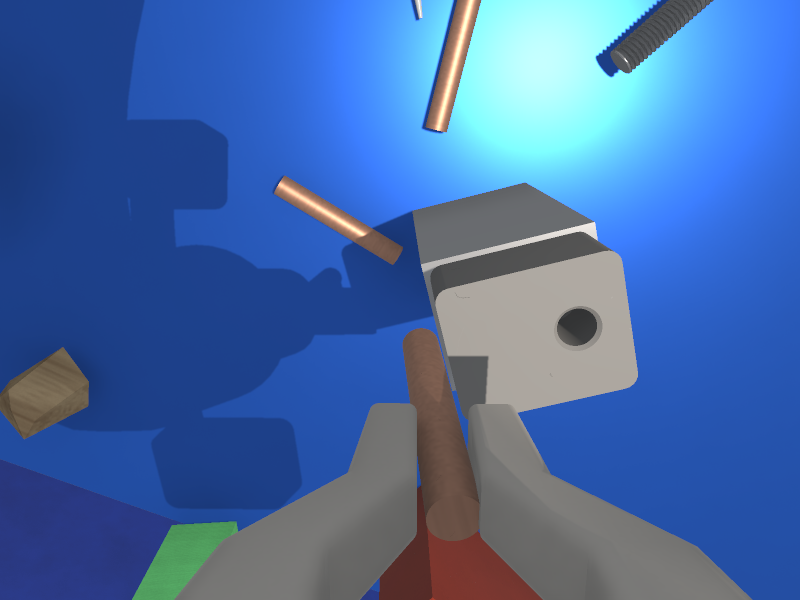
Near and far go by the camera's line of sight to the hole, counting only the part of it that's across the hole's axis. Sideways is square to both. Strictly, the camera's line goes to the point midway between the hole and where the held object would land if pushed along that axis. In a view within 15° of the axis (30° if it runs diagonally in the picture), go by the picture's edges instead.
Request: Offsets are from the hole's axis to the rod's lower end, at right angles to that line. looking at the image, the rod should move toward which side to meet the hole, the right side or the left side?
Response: the right side
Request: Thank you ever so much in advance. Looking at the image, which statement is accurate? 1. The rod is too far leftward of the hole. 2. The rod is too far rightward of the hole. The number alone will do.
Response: 1
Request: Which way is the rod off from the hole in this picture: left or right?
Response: left
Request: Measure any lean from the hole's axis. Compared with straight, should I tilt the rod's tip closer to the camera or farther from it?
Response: Farther from the camera.
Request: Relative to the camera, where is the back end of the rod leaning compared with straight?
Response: Away from the camera
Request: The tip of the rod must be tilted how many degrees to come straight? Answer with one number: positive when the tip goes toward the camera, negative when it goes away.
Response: -5°
